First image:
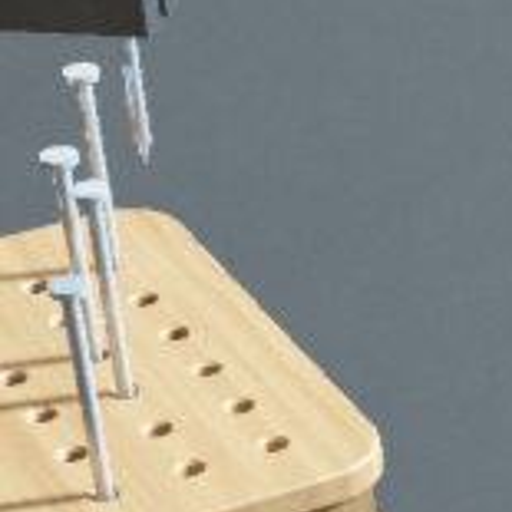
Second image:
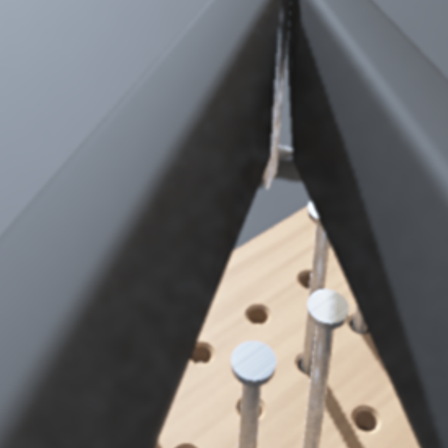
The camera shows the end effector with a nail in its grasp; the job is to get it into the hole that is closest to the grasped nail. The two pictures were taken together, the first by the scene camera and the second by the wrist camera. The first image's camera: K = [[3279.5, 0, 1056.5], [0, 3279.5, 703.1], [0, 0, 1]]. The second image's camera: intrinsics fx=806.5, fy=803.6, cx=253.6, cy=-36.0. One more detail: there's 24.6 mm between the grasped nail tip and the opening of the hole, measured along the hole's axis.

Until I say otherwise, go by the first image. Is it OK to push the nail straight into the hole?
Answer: Yes. It's lined up and straight, so slide it straight in.
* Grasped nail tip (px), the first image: (145, 162)
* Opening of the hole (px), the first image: (174, 333)
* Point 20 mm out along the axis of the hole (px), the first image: (152, 195)
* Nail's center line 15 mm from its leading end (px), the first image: (128, 52)
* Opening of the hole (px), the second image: (258, 314)
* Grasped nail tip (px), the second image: (267, 188)
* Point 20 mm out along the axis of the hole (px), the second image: (265, 212)
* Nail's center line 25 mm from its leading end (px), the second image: (279, 29)
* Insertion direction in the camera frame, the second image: [-0.05, 0.90, 0.43]
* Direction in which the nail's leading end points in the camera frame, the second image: [-0.06, 0.91, 0.42]
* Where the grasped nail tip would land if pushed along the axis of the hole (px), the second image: (258, 315)
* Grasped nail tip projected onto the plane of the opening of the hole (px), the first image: (172, 333)
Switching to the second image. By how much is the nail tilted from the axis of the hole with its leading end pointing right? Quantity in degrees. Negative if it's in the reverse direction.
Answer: 0
